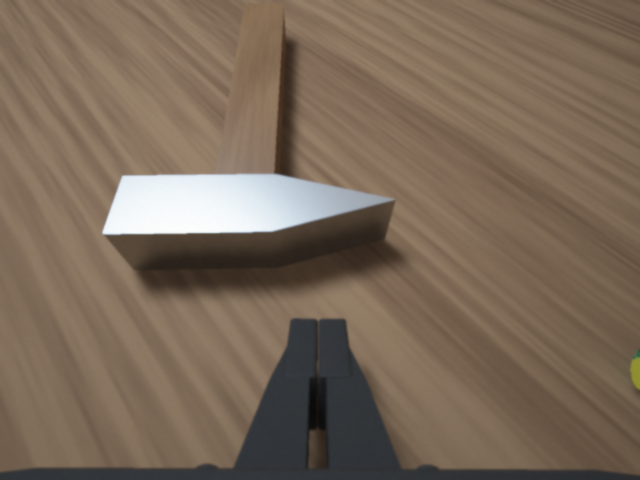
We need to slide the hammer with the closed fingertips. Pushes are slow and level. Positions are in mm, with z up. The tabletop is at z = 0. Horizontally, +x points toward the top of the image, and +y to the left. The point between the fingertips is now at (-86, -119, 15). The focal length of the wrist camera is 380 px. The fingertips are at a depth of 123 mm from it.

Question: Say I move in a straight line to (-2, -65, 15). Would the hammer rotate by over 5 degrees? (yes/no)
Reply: no

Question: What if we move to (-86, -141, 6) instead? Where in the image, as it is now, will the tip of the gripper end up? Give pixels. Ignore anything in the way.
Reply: (383, 350)

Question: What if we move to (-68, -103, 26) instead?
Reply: (270, 276)

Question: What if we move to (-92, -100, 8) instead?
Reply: (261, 368)
